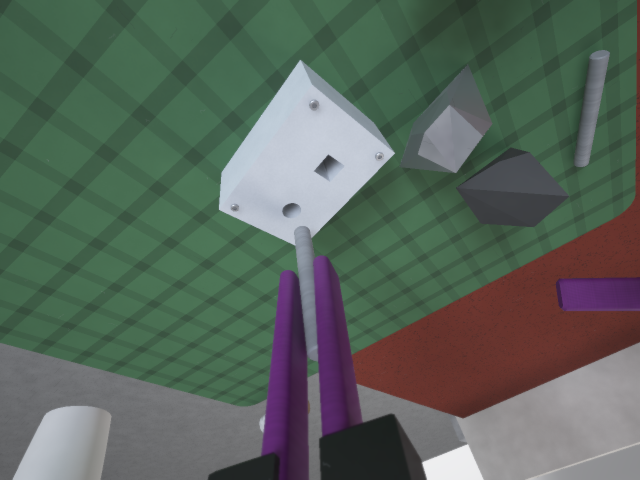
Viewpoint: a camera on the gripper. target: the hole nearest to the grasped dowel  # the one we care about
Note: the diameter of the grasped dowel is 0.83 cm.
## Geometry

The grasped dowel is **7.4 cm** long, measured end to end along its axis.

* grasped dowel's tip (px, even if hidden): [302, 232]
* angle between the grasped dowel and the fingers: 8°
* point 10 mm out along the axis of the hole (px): [294, 223]
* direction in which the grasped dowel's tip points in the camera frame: [-0.12, -0.56, 0.82]
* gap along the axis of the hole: 8.2 mm
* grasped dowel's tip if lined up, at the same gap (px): [293, 220]
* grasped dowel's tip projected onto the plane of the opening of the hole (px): [300, 221]
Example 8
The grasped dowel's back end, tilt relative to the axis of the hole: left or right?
left
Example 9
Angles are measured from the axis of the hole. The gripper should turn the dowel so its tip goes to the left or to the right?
So the tip goes to the left.
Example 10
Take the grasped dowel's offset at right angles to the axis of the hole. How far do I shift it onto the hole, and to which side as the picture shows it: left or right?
3.1 mm to the left
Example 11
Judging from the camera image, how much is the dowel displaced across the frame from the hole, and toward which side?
3.1 mm toward the right
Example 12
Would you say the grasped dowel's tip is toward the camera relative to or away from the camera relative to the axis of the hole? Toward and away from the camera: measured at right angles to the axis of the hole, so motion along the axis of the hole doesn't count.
away
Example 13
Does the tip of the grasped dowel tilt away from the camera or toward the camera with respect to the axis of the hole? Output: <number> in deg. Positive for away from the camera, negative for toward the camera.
9
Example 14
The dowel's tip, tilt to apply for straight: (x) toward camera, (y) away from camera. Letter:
x
